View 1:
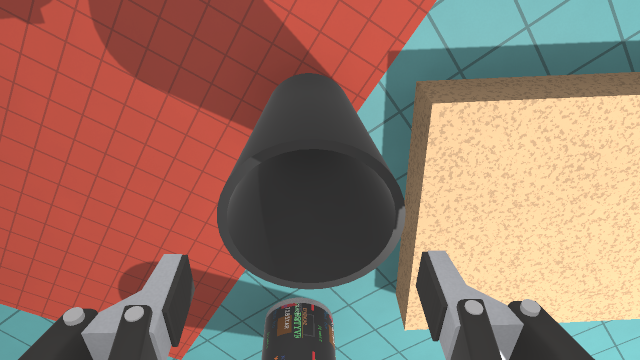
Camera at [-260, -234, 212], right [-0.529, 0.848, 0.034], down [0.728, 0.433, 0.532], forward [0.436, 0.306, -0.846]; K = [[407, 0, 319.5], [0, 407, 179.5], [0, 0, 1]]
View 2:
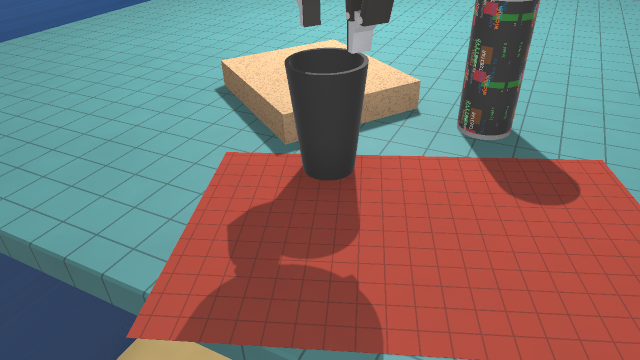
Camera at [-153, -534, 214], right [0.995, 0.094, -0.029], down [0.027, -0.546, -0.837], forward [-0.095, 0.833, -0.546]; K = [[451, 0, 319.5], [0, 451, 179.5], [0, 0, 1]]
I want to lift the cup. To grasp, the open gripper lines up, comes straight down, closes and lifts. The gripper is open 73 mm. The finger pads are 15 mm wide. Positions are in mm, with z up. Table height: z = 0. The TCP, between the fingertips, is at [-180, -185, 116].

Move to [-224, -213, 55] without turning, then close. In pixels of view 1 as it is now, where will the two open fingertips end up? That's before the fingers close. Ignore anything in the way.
[206, 54] and [397, 55]

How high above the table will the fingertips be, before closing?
55 mm

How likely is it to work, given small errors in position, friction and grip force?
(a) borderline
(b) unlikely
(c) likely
b

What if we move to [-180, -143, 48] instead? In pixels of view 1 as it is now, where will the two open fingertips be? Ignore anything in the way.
[303, 201] and [449, 200]

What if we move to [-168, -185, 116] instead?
[178, 293] and [396, 290]
